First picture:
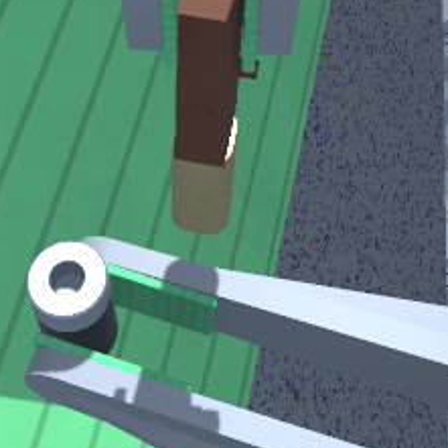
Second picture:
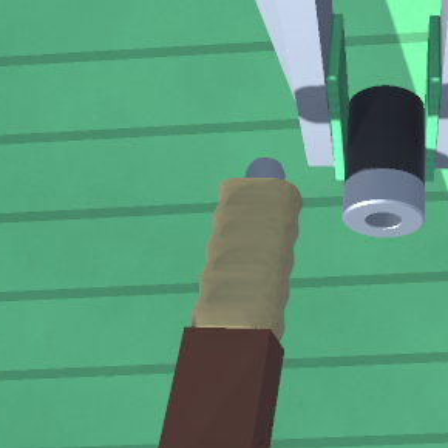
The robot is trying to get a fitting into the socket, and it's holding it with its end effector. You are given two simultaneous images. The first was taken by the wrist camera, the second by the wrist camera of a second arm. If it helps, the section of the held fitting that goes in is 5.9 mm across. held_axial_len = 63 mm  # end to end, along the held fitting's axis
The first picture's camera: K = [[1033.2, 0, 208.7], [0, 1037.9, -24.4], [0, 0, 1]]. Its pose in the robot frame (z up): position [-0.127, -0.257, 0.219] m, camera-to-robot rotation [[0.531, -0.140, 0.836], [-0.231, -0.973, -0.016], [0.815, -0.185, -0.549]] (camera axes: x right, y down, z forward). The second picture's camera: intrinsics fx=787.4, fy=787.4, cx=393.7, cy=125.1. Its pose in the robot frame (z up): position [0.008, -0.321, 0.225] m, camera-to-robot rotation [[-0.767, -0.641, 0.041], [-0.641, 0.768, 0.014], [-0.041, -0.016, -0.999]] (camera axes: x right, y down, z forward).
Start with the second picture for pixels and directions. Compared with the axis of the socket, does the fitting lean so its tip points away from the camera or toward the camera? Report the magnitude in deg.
Away, 1°
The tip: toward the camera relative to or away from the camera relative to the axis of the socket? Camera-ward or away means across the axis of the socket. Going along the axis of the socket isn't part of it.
Toward
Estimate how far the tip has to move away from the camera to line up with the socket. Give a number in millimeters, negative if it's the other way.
17.6
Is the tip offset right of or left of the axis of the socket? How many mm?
Left, 19.4 mm
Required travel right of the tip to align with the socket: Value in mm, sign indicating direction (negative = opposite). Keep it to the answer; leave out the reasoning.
19.4
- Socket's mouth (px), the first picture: (66, 277)
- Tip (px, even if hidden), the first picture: (201, 218)
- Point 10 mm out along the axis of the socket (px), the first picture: (60, 252)
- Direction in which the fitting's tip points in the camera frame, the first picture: [-0.03, 0.68, 0.73]
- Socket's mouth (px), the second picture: (383, 220)
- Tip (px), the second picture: (267, 164)
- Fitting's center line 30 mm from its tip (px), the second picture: (231, 359)
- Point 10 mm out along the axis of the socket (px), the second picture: (382, 275)
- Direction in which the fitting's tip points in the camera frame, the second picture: [0.07, -0.82, 0.56]
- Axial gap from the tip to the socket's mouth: 0.3 mm
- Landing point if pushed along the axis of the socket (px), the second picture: (267, 163)
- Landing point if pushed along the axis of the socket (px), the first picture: (201, 219)
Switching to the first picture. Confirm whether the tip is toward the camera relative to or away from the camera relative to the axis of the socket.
Away
